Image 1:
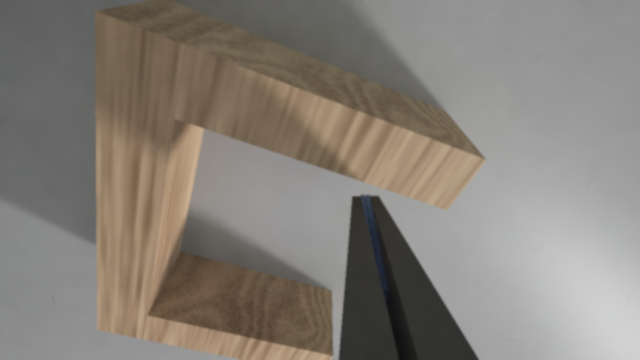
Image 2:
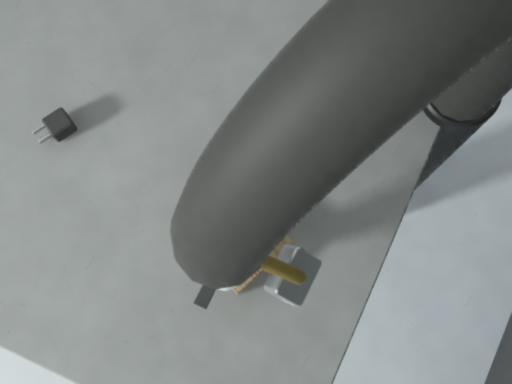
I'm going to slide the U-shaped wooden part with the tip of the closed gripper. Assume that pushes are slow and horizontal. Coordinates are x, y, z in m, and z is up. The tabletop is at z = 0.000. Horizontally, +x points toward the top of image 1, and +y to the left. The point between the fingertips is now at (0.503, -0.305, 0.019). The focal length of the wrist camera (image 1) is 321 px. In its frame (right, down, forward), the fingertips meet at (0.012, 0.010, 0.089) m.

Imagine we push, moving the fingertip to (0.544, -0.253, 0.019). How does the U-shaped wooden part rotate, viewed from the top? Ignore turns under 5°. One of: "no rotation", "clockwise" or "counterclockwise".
counterclockwise

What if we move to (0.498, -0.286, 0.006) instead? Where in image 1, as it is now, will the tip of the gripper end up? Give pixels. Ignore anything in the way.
(298, 199)

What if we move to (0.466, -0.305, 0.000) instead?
(351, 257)

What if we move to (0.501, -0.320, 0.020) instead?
(415, 224)

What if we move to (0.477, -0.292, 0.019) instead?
(316, 278)

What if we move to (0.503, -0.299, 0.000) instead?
(337, 177)

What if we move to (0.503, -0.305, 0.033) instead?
(369, 253)
